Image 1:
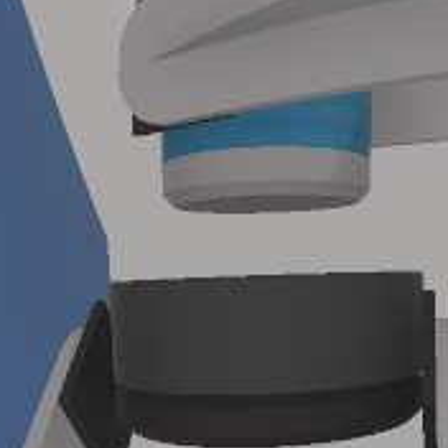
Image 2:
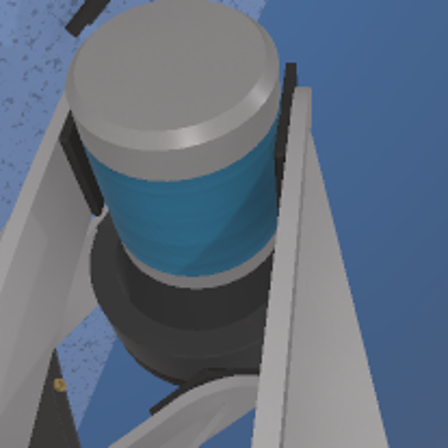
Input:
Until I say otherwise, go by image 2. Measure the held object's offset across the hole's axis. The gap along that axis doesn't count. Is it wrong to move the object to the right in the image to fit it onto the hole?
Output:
Yes
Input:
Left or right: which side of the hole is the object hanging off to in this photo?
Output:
right
